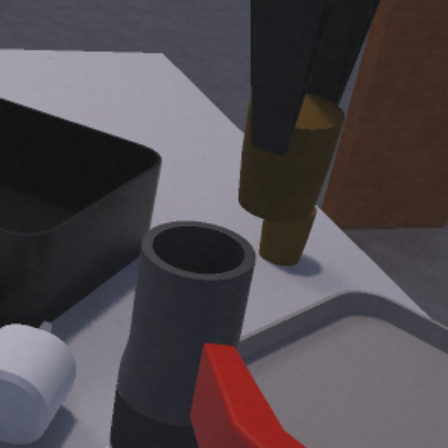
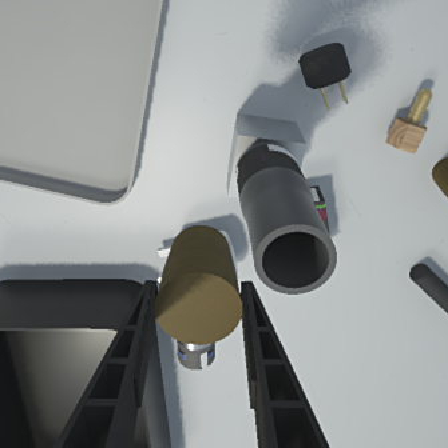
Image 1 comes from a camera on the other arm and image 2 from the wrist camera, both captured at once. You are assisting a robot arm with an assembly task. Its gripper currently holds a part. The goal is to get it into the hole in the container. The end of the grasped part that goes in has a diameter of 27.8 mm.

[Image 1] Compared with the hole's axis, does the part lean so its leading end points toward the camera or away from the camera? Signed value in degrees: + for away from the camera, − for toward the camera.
0
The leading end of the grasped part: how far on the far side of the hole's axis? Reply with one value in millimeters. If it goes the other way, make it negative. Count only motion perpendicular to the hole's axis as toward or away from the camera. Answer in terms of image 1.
+34.7
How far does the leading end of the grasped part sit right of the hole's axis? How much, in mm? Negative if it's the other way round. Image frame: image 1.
+20.9
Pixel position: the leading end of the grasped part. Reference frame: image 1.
(275, 203)
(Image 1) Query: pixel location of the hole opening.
(198, 249)
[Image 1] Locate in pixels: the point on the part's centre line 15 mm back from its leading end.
(284, 163)
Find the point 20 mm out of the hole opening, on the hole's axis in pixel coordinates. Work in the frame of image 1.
(207, 191)
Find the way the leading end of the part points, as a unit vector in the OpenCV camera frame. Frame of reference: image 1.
[-0.05, 0.84, 0.54]
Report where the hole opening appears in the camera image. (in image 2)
(295, 260)
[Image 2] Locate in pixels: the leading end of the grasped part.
(200, 250)
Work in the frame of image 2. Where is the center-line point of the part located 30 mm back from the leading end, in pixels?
(198, 301)
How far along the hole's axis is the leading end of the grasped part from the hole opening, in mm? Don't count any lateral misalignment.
1.9 mm
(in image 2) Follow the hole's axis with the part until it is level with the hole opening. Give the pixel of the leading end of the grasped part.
(200, 248)
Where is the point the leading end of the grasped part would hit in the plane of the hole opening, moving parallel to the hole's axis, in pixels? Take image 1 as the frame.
(274, 208)
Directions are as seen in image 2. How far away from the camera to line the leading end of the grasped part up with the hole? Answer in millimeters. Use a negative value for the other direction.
+12.1
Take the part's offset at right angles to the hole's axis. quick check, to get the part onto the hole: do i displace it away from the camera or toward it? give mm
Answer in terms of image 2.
away from the camera, 12.1 mm
